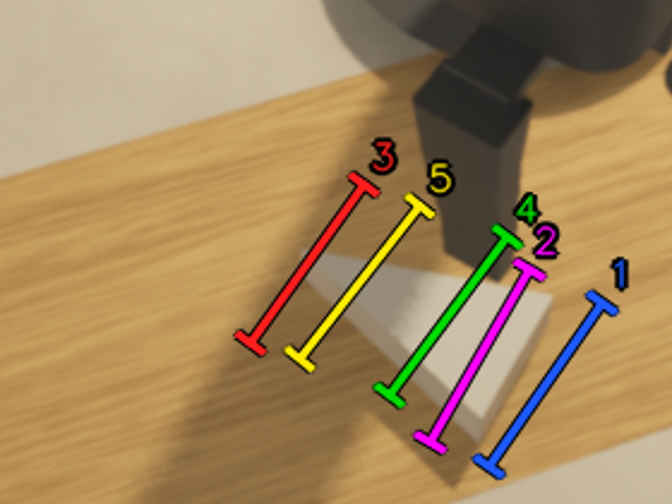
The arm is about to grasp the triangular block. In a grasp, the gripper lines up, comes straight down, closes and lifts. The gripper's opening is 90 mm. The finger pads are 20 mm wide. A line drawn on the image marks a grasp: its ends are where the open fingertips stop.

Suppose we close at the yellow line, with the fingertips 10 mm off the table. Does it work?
Yes.
